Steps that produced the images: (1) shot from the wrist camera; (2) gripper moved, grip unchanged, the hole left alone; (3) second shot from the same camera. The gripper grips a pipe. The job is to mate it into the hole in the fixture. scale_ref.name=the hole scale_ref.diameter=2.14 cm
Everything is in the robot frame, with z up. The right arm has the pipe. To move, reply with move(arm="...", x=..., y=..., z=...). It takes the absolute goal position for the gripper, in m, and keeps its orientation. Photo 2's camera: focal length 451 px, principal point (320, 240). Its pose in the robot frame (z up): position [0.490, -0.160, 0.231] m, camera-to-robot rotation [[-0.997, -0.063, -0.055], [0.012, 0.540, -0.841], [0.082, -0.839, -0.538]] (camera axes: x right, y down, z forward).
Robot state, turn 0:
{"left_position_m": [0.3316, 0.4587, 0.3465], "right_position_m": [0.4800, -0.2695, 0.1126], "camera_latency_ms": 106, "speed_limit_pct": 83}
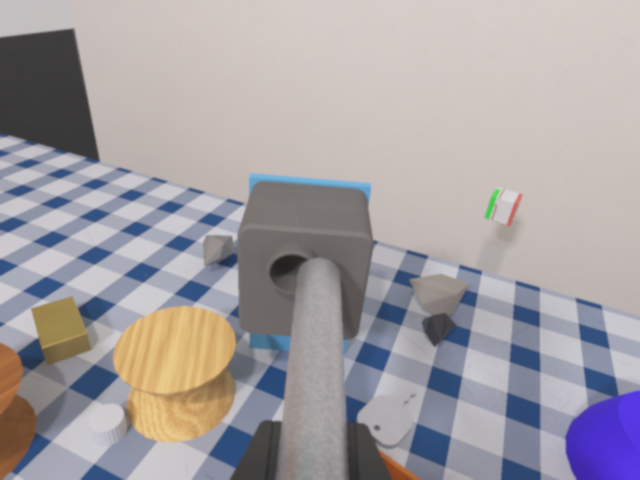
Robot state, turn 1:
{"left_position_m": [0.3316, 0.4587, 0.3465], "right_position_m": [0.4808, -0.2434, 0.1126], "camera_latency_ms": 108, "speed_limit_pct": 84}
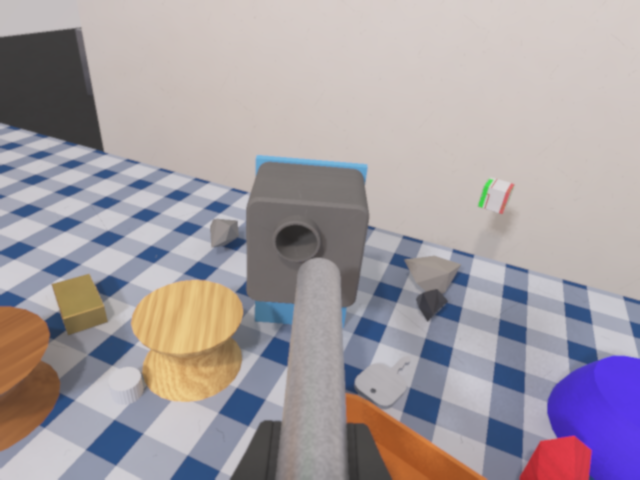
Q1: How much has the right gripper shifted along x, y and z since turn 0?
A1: [0.0008, 0.0261, 0.0000]

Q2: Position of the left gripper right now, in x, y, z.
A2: [0.3316, 0.4587, 0.3465]
